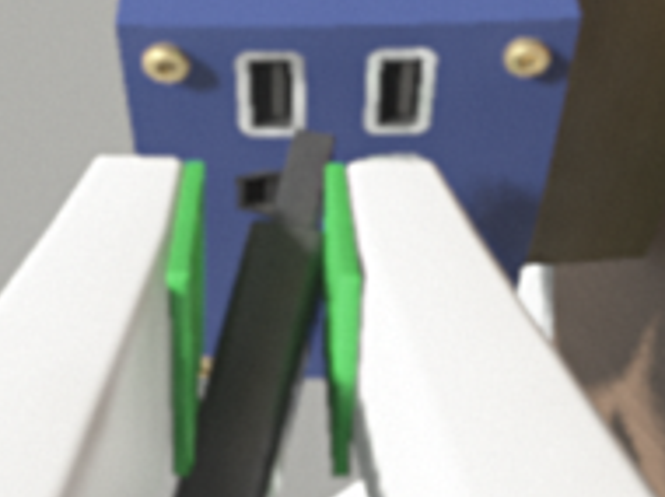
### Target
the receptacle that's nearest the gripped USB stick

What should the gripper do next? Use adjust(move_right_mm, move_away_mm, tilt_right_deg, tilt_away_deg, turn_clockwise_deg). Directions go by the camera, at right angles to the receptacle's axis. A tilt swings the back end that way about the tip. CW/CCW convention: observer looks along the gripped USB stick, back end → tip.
adjust(-4.9, 0.3, 13, -8, -2)
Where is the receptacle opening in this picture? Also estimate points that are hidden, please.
[271, 95]
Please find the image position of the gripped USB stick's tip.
[314, 157]
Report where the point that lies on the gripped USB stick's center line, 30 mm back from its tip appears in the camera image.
[250, 404]
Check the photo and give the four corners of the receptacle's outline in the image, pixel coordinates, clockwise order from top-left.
[246, 58], [292, 58], [293, 128], [250, 128]
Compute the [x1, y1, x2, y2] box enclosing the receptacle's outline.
[246, 58, 293, 128]
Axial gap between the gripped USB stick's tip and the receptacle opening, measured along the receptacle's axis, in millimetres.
10 mm
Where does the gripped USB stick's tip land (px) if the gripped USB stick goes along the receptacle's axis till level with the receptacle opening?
[312, 93]
